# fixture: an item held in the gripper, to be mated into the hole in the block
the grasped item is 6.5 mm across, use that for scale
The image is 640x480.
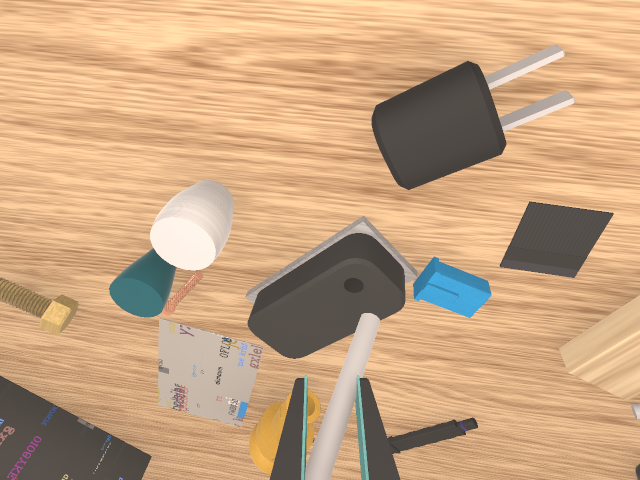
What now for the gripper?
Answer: Tilt the item's tail end 13 degrees right and 6 degrees toward the camera, pivoting on its tip. Move the item 6.6 mm left. Then slide it straight in.

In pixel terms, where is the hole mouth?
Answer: (353, 285)

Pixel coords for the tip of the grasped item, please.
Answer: (370, 319)

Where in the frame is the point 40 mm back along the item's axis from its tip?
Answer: (329, 438)

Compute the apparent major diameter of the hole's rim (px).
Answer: 20 px

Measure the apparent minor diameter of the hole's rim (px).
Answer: 15 px

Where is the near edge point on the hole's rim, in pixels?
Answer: (354, 278)

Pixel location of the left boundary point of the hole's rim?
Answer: (343, 284)

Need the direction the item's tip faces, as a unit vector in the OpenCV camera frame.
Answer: [0.35, -0.65, 0.68]

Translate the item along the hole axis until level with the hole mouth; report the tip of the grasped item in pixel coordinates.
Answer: (372, 287)

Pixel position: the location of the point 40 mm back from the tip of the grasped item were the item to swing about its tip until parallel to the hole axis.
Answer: (363, 439)
